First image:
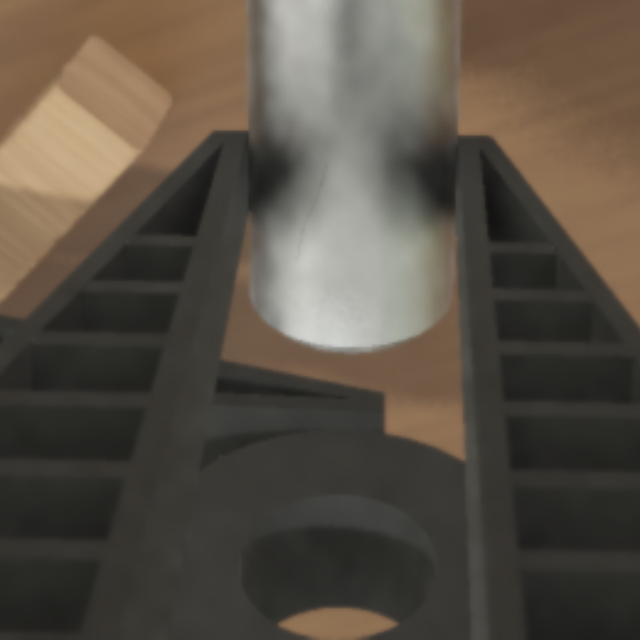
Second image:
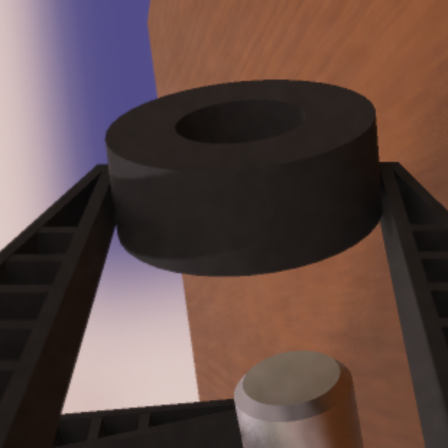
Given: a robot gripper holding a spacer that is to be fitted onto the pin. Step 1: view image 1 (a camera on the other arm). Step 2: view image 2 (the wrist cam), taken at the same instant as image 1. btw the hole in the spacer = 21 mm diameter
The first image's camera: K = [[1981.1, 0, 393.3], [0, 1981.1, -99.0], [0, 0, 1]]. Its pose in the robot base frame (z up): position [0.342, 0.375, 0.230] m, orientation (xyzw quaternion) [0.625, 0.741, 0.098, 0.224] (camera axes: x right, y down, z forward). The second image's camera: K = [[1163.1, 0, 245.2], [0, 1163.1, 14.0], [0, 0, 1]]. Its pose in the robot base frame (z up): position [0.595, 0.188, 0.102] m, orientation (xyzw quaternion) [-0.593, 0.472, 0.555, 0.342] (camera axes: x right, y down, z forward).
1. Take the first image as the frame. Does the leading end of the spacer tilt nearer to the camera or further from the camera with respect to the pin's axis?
nearer
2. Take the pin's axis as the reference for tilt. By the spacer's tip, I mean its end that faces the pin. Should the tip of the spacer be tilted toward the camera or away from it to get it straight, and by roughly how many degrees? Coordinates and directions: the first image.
Away from the camera, 4°
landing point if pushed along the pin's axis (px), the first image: (339, 316)
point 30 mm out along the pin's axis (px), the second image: (262, 215)
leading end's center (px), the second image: (249, 216)
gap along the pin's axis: 31 mm
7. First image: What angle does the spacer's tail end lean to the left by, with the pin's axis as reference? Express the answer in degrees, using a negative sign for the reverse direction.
0
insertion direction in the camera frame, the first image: [0.02, -0.93, -0.36]
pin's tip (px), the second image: (291, 377)
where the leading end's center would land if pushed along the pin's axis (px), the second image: (279, 382)
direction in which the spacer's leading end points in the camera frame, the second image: [0.09, 0.97, 0.23]
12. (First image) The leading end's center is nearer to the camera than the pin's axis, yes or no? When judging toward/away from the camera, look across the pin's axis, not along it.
yes
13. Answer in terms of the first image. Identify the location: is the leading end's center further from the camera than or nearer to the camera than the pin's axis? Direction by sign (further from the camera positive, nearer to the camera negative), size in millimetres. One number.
-2
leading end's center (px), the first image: (338, 563)
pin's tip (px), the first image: (351, 305)
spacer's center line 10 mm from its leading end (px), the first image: (338, 634)
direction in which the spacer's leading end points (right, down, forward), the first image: [0.01, -0.90, -0.43]
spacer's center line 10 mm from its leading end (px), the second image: (244, 159)
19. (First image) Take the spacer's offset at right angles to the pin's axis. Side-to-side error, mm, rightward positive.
-1 mm
